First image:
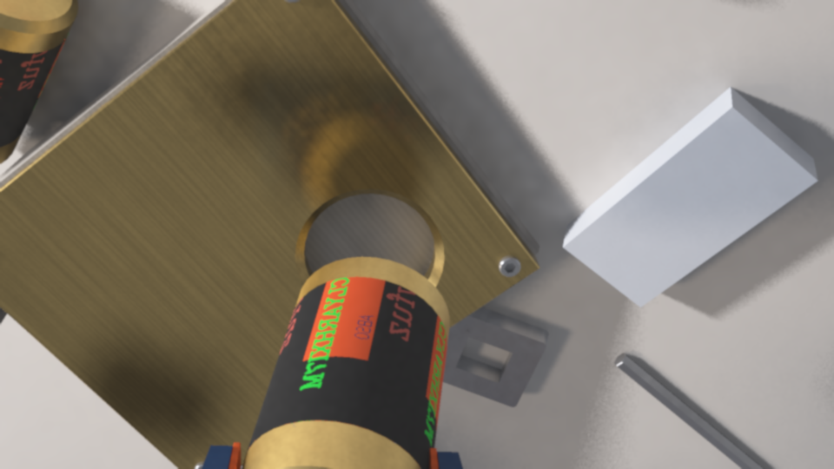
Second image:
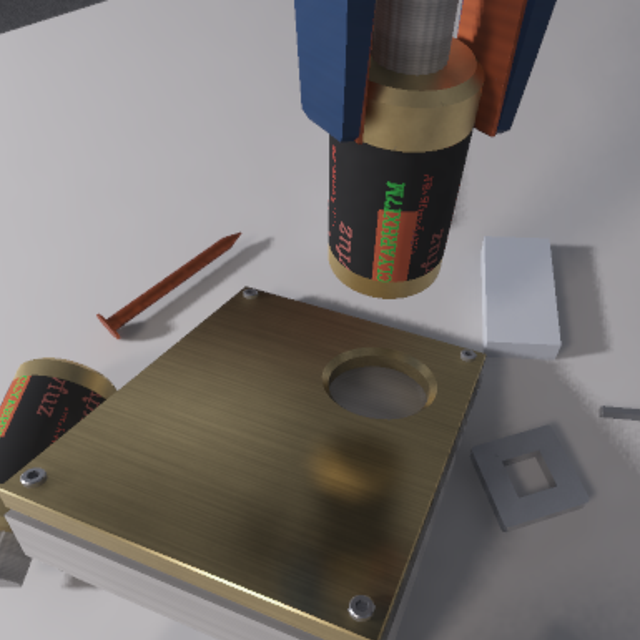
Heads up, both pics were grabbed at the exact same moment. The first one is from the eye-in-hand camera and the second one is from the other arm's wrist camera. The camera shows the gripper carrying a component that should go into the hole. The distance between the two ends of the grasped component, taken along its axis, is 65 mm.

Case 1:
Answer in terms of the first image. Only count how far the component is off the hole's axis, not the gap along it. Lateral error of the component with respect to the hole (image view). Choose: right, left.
Right
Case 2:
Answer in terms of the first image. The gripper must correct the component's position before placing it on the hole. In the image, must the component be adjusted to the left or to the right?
To the left
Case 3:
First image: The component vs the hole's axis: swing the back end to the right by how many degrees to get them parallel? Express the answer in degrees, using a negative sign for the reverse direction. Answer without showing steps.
9
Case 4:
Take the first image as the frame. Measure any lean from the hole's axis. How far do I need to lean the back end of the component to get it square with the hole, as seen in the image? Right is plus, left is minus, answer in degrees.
9°
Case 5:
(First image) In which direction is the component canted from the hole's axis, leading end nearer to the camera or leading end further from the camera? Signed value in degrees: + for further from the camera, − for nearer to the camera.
-13
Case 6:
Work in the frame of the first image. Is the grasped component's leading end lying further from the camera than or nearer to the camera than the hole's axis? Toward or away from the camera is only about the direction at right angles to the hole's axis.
Nearer
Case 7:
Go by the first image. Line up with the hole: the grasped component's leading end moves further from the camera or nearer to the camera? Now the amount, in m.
0.0060 m further
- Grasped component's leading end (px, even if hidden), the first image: (374, 310)
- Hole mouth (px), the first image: (370, 258)
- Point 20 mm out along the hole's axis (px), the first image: (370, 298)
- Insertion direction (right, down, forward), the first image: [-0.05, -0.41, 0.91]
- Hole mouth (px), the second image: (379, 380)
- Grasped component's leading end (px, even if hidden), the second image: (384, 263)
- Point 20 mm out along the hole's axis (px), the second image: (387, 325)
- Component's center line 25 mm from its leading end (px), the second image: (393, 182)
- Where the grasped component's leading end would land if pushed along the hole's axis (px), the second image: (371, 369)
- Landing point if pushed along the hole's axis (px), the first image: (373, 235)
